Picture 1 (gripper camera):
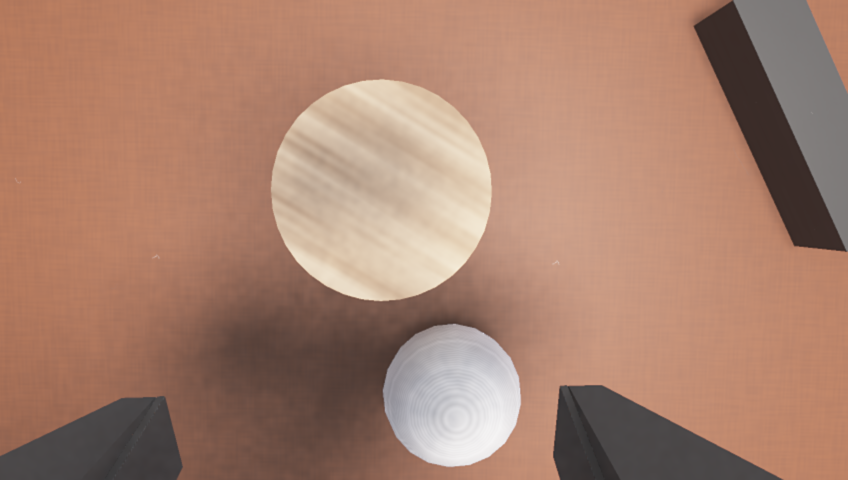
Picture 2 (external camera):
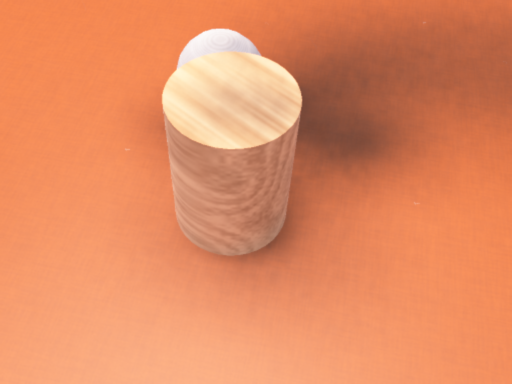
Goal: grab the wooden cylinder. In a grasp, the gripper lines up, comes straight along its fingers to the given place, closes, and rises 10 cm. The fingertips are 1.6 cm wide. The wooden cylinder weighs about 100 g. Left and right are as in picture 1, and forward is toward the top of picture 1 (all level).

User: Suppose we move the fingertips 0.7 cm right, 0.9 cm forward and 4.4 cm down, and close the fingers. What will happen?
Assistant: The fingers miss it, and close on air.

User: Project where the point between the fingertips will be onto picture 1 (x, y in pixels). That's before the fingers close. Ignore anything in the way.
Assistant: (410, 324)

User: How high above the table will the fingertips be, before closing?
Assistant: 7.5 cm
